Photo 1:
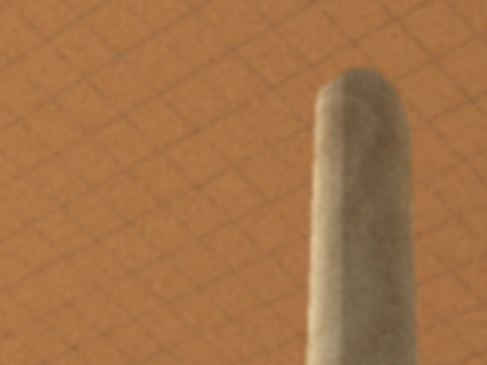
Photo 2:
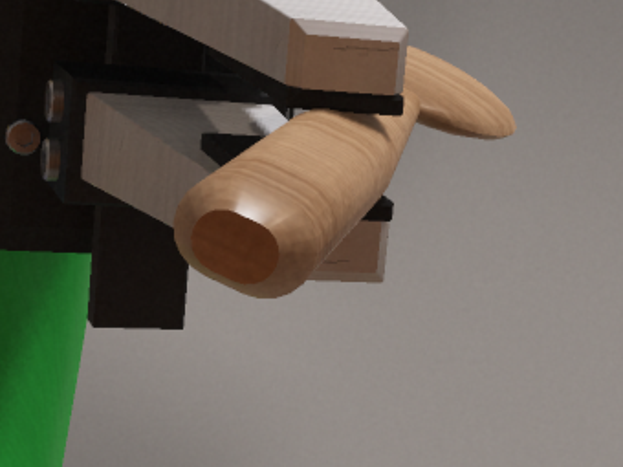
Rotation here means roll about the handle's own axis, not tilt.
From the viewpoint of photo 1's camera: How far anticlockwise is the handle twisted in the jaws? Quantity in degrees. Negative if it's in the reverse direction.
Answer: +18.9
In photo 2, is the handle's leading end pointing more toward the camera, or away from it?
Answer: Toward
